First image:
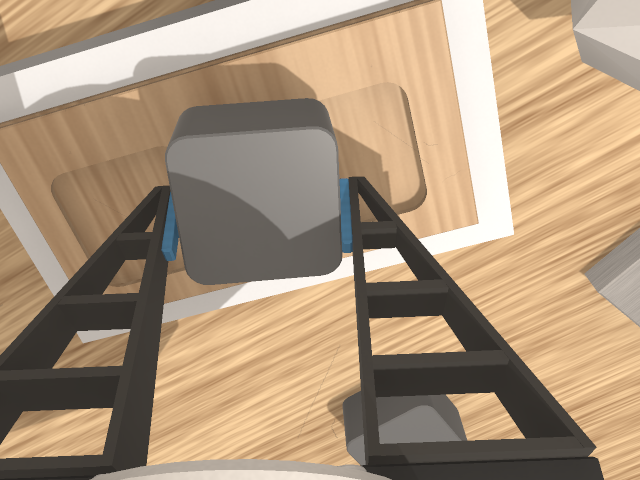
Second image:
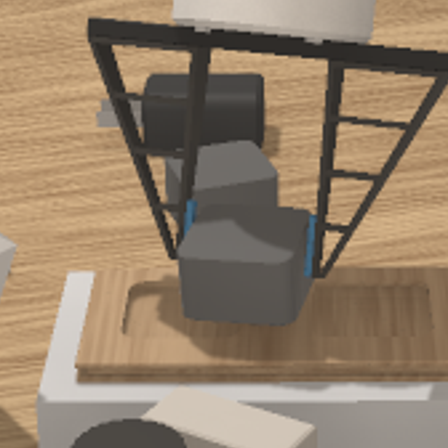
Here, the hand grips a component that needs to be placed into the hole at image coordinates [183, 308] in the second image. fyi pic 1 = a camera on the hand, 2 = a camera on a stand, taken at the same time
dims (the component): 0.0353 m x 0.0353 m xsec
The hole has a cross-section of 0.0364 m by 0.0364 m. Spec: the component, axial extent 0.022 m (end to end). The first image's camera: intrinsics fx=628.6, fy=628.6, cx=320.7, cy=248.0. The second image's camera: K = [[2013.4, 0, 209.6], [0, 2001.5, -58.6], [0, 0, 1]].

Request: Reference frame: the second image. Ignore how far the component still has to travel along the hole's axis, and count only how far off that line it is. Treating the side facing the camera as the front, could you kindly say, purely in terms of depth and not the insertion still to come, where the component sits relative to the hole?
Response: In front of it
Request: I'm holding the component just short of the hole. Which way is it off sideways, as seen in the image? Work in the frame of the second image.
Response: Right.
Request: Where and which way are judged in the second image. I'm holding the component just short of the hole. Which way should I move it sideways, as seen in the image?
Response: Left.
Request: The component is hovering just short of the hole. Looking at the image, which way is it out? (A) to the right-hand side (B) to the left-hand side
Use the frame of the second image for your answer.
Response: A
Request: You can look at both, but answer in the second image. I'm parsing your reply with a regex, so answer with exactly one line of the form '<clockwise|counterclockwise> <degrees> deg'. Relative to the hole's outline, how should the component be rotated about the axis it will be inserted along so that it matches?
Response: counterclockwise 13 deg
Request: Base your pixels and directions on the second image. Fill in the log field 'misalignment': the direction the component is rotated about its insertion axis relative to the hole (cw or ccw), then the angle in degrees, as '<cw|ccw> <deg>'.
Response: cw 13
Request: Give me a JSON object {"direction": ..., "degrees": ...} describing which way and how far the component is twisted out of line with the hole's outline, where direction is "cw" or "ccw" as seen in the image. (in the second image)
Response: {"direction": "cw", "degrees": 13}
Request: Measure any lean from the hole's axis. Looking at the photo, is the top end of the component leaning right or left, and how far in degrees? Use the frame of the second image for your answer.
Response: Left, 3°
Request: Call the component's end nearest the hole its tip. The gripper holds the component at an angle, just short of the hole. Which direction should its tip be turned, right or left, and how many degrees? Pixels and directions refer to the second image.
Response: Left, 3 degrees
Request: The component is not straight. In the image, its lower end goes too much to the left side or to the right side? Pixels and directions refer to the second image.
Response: right
